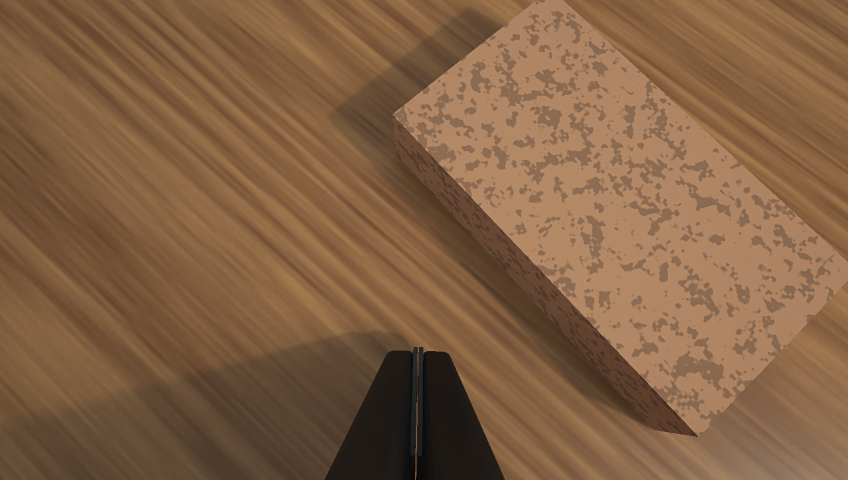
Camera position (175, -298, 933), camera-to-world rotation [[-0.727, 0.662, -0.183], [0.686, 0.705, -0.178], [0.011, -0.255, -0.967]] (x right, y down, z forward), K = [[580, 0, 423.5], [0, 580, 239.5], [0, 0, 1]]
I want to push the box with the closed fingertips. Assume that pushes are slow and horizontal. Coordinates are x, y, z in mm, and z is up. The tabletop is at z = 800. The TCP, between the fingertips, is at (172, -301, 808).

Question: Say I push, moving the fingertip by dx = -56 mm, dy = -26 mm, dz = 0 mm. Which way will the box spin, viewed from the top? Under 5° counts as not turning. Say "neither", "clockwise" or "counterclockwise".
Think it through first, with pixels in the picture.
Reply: The push goes from (417, 367) to (514, 121).
In the picture, it goes mostly up.
The center of mass is at (601, 206). Projected to the push's height, it's at (597, 210).
The push's line passes left of the center of mass.
Pushing up, left of the center of mass, turns it clockwise.
Answer: clockwise
